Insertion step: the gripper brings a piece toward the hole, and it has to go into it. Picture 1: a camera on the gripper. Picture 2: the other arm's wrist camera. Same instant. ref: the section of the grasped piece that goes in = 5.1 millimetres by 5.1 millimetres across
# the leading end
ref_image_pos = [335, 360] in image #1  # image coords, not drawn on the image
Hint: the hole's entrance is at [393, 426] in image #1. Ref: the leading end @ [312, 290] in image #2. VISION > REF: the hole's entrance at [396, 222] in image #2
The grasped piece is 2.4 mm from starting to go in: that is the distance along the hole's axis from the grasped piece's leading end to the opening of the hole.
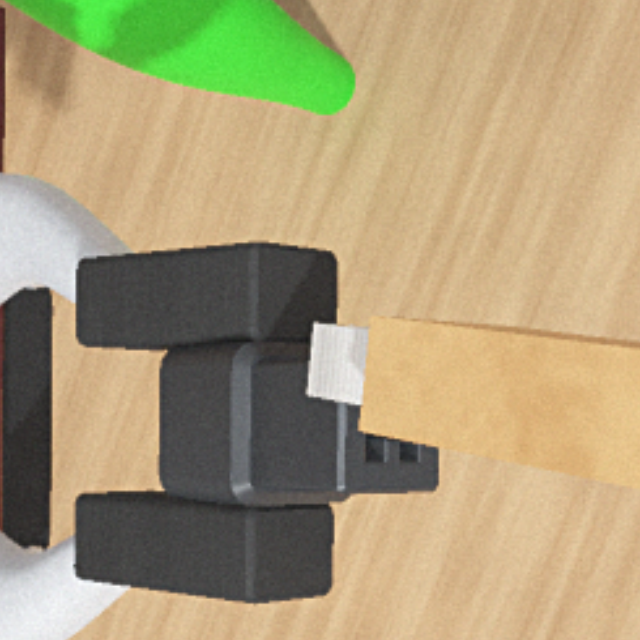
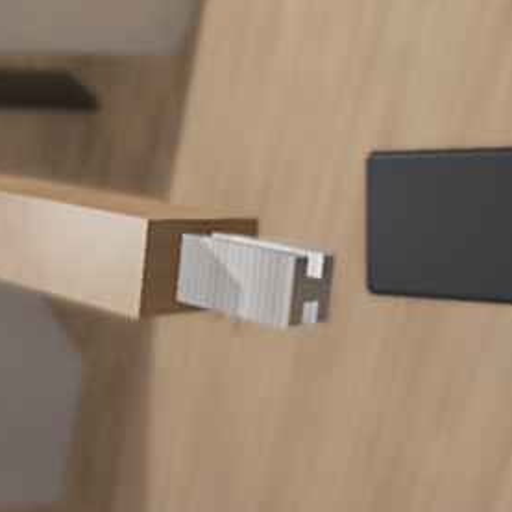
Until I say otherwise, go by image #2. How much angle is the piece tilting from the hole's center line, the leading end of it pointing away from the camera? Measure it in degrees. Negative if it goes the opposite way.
-4

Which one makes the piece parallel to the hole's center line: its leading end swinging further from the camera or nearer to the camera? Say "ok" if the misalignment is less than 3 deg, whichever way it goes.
further

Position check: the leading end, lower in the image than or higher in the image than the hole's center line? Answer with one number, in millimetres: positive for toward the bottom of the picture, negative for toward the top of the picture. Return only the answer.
5

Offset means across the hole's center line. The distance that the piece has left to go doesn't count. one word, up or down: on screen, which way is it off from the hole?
down

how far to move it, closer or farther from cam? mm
farther, 7 mm

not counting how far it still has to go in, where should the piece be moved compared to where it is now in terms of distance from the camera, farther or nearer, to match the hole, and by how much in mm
farther, 7 mm
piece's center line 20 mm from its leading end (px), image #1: [553, 395]
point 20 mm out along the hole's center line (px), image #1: [594, 431]
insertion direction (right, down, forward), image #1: [-0.62, -0.05, 0.79]
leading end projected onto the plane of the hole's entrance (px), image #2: [344, 292]
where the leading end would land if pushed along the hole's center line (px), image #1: [314, 360]
